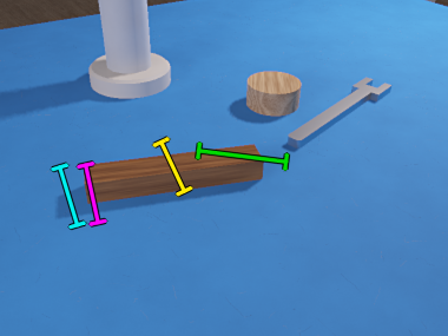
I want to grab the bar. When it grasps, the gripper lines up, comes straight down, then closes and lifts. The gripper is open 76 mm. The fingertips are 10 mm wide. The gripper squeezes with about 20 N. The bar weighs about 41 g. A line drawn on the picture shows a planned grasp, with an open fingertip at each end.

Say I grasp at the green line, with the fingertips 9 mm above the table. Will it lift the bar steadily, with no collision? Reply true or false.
false
